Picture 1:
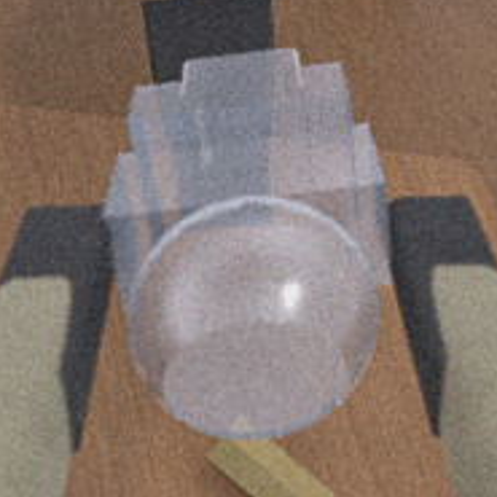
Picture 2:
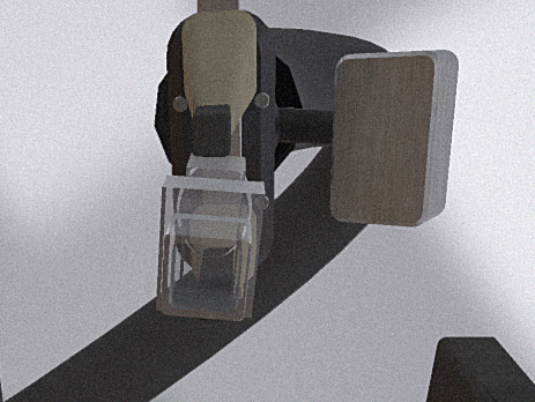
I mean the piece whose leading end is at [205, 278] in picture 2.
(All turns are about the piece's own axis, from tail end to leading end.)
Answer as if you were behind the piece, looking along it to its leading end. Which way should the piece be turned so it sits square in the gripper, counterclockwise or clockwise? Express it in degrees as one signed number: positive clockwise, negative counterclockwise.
6
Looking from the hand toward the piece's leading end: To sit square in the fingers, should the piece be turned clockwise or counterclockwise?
clockwise
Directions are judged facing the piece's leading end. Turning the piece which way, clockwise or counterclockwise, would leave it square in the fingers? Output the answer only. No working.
counterclockwise
